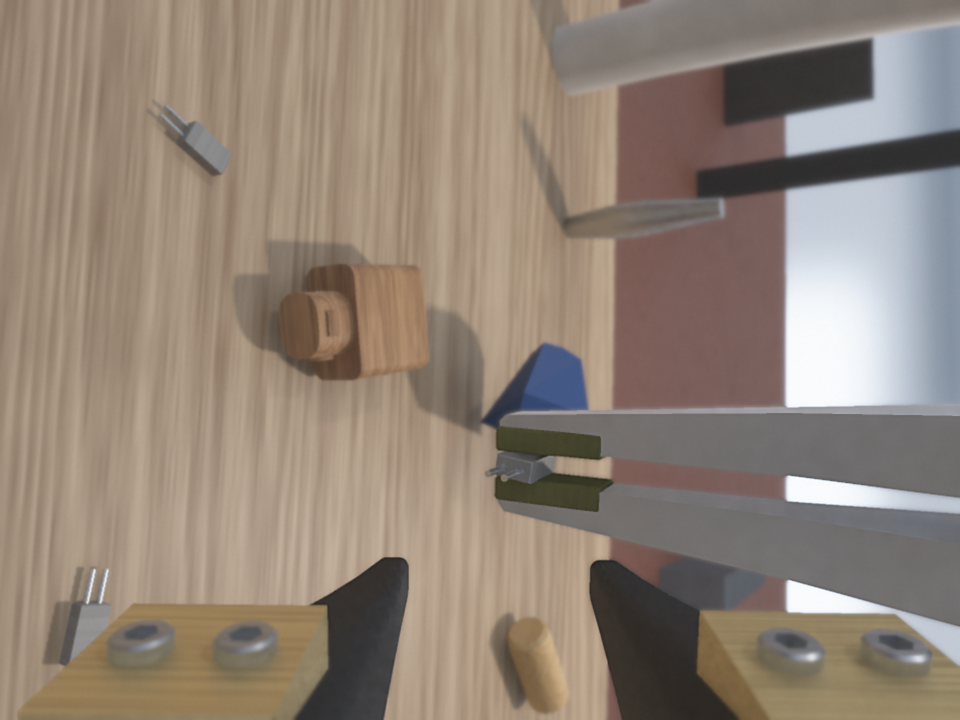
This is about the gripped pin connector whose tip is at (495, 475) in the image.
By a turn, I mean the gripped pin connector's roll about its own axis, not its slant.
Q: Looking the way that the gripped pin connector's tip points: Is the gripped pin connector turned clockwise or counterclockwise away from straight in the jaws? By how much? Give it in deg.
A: counterclockwise, 7.5 degrees
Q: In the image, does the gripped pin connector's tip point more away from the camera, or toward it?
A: toward
